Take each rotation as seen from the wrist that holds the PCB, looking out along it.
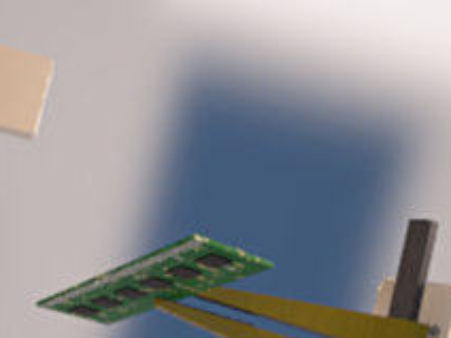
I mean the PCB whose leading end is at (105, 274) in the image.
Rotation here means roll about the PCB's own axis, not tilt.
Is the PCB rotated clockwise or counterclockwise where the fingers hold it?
Clockwise
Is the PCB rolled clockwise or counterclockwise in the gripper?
Clockwise
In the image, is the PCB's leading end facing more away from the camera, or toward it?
Toward
